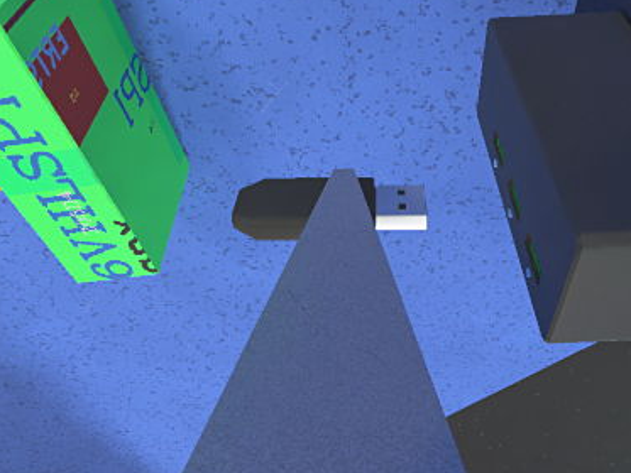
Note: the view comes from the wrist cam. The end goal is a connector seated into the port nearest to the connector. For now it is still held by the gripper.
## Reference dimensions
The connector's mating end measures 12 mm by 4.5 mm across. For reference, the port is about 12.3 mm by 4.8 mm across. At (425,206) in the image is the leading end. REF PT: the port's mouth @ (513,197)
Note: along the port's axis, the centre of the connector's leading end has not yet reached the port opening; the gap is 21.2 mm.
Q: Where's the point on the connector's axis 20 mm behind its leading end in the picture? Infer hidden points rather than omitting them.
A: (341,207)
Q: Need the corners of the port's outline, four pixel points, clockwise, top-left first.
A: (509,173), (521,209), (518,223), (507,187)
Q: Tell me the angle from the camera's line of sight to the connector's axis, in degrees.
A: 85
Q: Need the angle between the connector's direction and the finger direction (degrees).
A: 92
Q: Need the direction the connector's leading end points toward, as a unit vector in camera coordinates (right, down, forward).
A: [1.00, -0.01, -0.02]
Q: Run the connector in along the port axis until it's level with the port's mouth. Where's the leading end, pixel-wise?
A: (513,202)
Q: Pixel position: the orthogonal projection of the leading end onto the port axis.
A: (425,201)
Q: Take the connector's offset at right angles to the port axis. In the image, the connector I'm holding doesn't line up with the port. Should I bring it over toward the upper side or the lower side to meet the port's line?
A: upper
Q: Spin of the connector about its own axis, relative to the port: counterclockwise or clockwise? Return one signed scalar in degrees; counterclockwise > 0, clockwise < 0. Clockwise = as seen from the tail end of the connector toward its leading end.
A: 7
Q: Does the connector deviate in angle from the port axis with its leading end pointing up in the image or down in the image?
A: down
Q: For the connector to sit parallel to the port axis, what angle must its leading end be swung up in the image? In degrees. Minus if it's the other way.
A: 2
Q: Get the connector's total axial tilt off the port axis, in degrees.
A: 2
